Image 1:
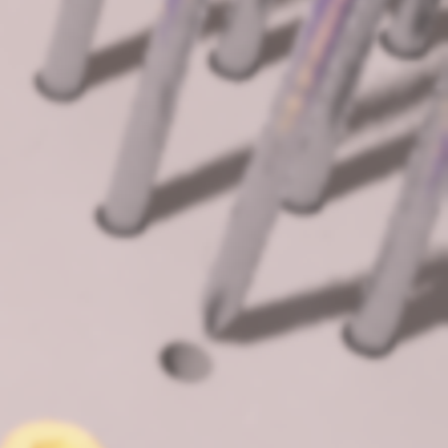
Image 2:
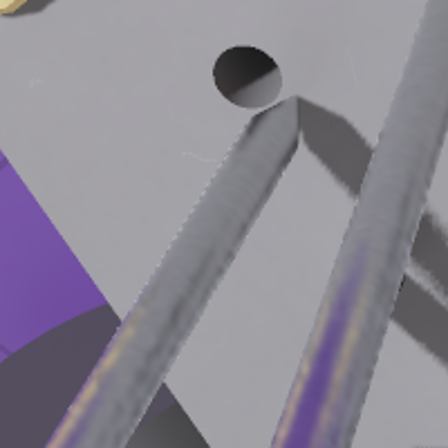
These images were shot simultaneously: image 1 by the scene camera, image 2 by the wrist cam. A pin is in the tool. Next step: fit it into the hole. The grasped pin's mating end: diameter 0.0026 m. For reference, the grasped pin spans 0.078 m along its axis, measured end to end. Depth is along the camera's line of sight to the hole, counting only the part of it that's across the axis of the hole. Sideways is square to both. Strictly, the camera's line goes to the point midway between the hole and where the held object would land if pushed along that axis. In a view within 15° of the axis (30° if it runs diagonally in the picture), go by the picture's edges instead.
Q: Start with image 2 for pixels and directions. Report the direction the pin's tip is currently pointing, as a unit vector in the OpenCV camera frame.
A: [0.12, -0.58, 0.80]

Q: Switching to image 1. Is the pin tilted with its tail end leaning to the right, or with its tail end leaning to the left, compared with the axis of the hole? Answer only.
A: right

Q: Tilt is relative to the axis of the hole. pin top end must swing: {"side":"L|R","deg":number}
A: {"side":"L","deg":1.8}

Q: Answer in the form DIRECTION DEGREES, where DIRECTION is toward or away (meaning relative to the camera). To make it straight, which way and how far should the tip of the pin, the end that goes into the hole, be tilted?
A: toward 5.0

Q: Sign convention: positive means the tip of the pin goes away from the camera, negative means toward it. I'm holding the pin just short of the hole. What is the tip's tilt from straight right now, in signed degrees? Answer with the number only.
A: 5.0

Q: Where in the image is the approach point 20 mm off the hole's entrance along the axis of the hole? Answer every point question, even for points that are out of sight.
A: [260, 133]

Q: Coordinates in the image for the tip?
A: [206, 337]

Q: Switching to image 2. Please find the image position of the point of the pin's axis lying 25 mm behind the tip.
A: [119, 390]

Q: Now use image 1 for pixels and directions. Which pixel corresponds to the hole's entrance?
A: [185, 362]

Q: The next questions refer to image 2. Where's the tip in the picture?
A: [294, 99]

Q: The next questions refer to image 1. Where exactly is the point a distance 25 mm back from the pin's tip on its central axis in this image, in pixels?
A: [306, 78]

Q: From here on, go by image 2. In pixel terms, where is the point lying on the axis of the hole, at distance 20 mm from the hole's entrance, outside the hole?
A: [148, 293]

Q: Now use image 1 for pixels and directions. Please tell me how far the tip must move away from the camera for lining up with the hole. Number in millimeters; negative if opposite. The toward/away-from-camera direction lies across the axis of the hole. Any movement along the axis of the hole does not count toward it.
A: -2.3

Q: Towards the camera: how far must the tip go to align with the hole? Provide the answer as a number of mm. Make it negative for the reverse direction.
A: +2.3

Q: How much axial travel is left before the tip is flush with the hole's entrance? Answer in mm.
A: 0.2 mm

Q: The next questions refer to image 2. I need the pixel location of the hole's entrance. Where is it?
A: [247, 77]

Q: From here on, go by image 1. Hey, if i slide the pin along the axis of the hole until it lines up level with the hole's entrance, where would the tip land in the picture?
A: [205, 339]

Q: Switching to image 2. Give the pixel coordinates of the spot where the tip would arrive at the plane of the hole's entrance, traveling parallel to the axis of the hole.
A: [295, 97]
